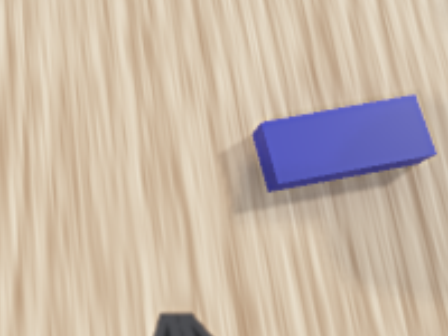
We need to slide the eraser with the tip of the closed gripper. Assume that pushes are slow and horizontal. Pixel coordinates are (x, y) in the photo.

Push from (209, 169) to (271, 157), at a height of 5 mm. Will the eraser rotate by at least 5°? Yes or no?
No
